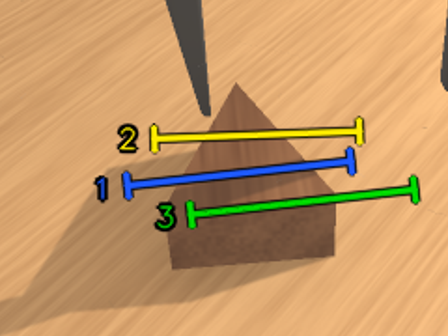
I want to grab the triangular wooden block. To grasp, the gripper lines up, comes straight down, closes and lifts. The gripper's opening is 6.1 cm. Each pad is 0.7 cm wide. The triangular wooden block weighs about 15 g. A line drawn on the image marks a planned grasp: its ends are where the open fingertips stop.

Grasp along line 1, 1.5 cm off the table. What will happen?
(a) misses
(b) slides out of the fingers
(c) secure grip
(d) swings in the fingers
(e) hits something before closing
c
